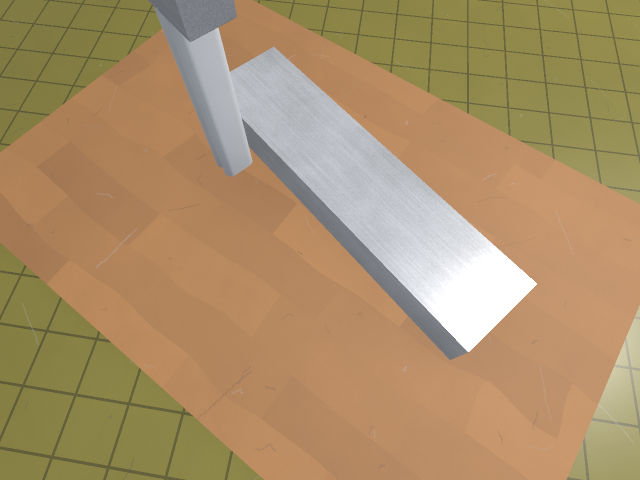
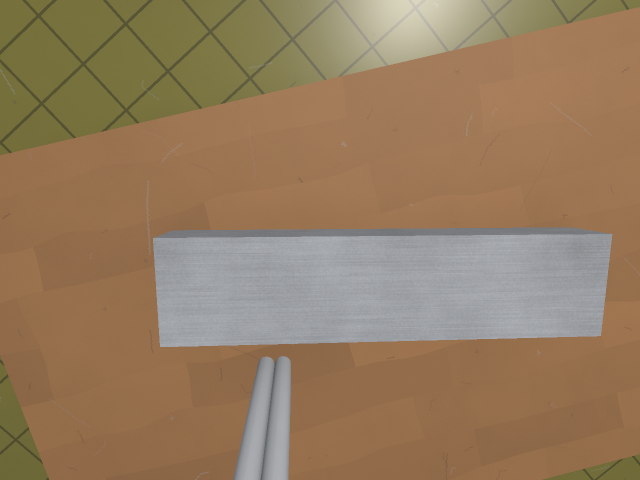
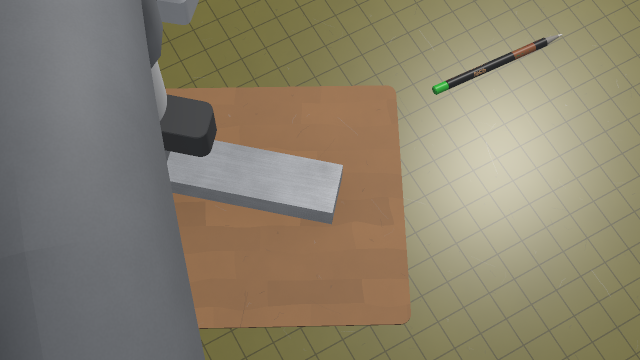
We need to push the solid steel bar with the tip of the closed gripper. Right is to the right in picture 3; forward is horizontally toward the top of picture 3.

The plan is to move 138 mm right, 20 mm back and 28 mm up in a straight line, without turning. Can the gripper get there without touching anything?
Yes
